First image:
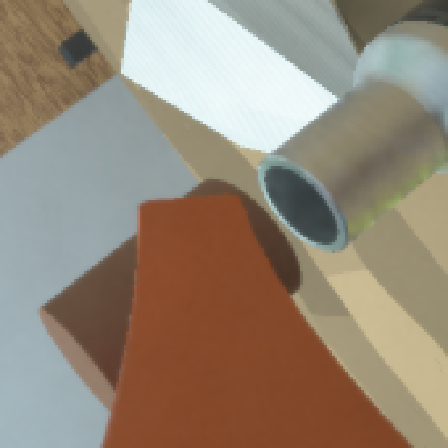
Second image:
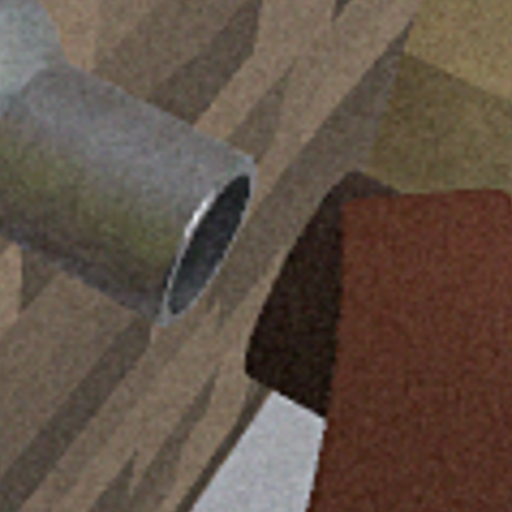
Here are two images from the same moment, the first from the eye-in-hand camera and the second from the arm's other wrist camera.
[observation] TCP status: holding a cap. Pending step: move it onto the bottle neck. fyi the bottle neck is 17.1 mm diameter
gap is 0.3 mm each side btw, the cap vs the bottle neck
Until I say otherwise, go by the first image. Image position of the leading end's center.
(249, 235)
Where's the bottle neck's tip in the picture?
(299, 205)
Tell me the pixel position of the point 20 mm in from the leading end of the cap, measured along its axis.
(143, 321)
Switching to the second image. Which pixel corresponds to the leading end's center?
(301, 272)
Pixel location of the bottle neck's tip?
(210, 243)
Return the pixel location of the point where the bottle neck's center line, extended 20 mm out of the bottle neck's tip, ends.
(411, 352)
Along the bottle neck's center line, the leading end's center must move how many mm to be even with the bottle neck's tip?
8 mm
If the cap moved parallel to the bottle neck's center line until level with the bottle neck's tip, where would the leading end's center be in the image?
(218, 228)
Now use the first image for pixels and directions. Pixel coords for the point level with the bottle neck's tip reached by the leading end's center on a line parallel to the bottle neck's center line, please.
(291, 200)
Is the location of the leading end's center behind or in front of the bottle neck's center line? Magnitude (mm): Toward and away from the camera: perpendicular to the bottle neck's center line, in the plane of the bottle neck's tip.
1 mm behind
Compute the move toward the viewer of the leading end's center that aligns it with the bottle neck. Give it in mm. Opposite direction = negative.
1
